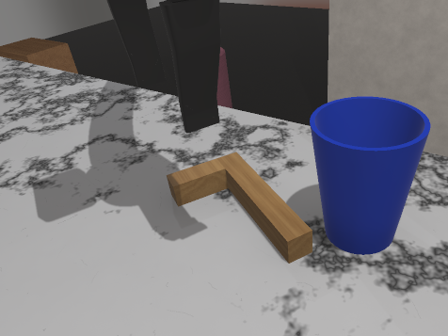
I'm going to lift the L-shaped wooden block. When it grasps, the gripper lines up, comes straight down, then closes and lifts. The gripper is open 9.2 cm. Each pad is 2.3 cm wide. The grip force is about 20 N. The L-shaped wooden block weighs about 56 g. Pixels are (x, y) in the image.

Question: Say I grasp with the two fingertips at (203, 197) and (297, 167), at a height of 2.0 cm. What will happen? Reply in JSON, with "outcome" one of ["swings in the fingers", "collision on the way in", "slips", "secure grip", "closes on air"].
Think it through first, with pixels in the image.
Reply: Way in: clear.
The fingers overlap it by 0.3 cm from their tips.
Width at the pads: 2.2 cm
Once gripped, the pads press on it head-on.
Weight: about 56 g
Center of mass: (241, 194), 1.0 cm horizontally from the middle of where it's gripped
The pads can hold that.
Answer: {"outcome": "secure grip"}
